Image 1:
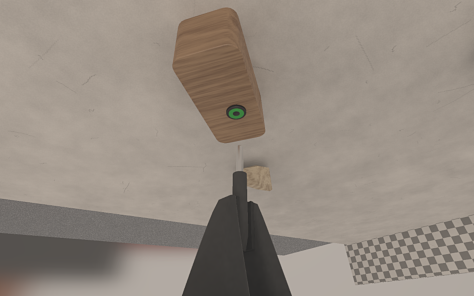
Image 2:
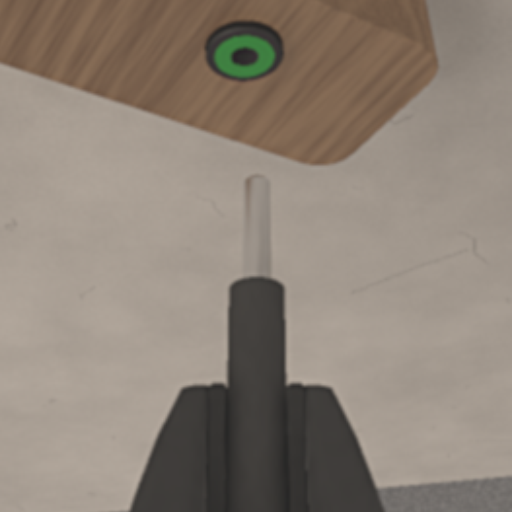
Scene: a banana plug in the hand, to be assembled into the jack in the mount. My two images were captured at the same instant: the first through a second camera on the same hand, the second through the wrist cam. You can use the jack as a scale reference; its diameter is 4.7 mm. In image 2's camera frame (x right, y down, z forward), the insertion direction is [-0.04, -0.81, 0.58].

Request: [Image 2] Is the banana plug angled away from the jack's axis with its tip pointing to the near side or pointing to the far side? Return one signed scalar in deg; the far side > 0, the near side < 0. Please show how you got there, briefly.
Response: If it were straight, the banana plug would be seen about 55° from end-on
It's seen about 56° from end-on
Its rear end leans 56 - 55 = 1° to the far side, so its tip points to the near side
Answer: -1
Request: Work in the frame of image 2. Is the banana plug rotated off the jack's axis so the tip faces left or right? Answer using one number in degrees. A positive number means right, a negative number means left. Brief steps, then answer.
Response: Tip at x=256, y=180
30 mm back along its center line: x=256, y=372
If it were straight, that would be at x=266, y=369
The difference has a component of 9.6 px left
At about 7.75 px/mm, that's 9.6 / 7.75 = 1.2 mm
Its rear end leans asin(1.2 / 30) = 2° that way, so its tip points right
Answer: 2
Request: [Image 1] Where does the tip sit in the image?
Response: x=239, y=146
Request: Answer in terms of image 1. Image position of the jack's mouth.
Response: x=236, y=113
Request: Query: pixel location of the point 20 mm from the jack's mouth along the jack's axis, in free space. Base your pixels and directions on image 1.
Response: x=237, y=139
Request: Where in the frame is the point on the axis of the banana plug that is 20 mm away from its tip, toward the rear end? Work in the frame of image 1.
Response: x=239, y=177
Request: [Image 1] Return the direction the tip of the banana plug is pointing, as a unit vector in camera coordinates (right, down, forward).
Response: [0.00, -0.83, 0.56]
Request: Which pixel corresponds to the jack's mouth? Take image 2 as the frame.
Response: x=244, y=56
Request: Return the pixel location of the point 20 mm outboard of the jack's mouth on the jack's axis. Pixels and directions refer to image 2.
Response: x=249, y=155
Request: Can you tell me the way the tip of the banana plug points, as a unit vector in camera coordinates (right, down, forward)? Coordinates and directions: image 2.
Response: [0.00, -0.83, 0.56]
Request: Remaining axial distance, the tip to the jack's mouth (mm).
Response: 24.6 mm
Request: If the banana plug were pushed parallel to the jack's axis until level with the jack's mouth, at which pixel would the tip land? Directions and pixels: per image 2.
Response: x=250, y=55
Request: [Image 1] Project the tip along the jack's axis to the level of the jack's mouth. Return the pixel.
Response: x=237, y=114
